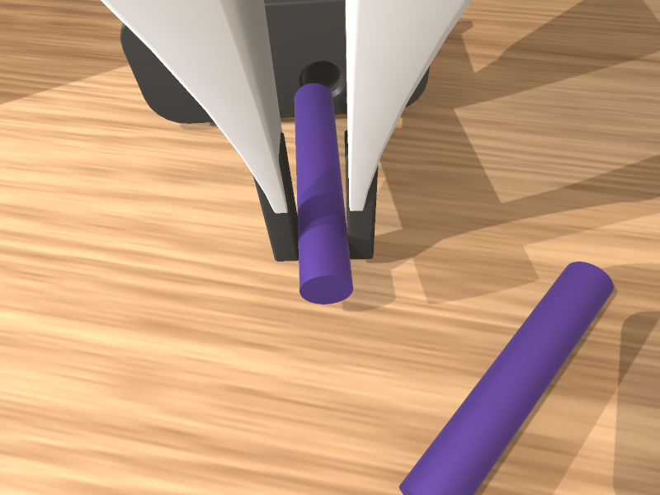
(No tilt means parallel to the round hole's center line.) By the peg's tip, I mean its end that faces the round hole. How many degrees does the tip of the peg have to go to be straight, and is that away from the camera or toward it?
3°, toward the camera
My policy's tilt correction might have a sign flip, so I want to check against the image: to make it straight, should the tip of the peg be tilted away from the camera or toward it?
The tip should be tilted toward the camera.
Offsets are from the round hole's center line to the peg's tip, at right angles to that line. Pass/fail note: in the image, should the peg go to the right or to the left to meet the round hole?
To the right
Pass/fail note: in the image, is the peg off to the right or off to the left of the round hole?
Off to the left
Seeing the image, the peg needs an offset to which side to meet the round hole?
The right
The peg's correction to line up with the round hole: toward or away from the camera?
Toward
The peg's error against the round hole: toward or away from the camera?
Away
